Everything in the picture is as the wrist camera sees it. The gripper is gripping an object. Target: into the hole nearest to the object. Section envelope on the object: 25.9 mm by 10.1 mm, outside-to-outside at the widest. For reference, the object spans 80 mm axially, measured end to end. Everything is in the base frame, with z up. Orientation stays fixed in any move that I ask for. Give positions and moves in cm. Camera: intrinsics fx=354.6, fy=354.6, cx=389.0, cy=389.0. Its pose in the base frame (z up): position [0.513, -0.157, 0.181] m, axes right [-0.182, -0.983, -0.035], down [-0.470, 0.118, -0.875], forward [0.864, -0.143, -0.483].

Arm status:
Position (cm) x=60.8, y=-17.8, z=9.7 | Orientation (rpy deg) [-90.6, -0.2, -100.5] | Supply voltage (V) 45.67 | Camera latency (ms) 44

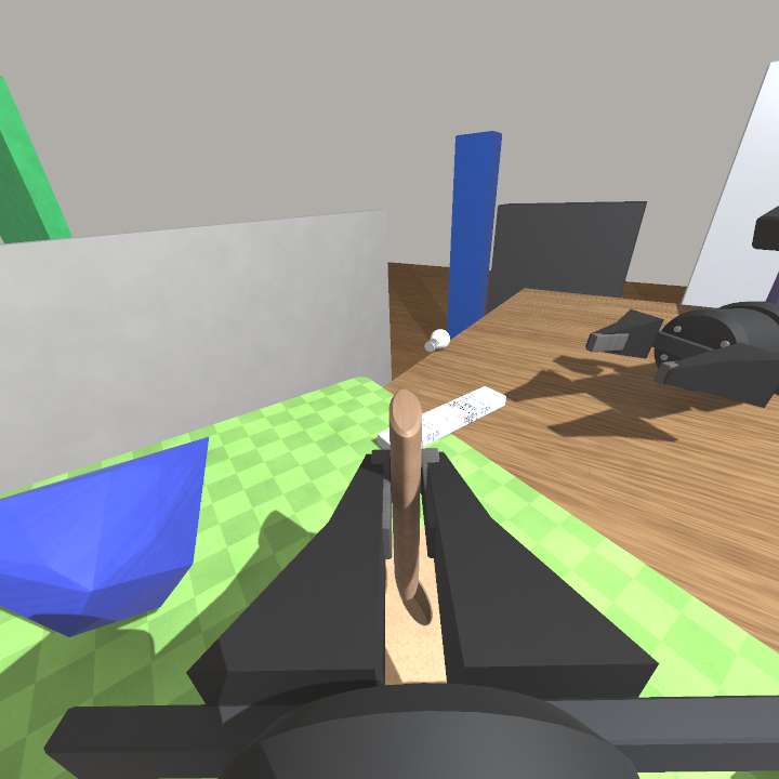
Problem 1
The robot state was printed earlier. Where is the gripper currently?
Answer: x=60.8, y=-17.8, z=9.7
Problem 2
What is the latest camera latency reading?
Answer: 44 ms
